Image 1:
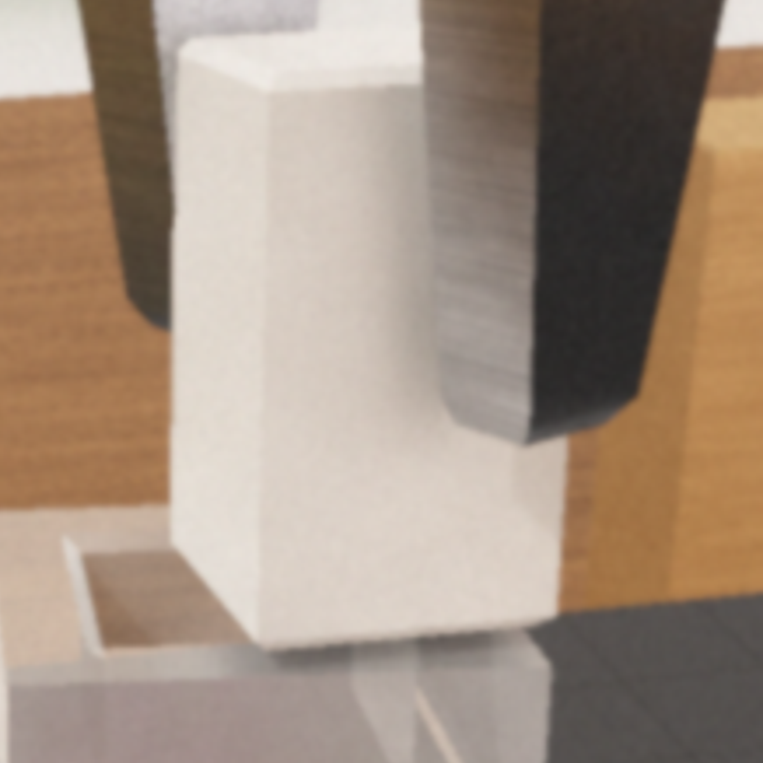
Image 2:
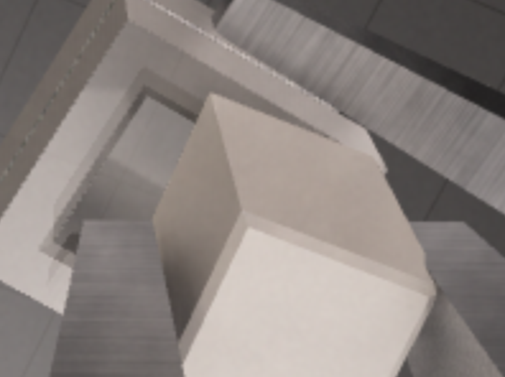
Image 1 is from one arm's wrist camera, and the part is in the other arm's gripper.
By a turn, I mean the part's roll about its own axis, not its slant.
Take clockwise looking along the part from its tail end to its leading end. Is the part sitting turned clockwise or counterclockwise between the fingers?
clockwise
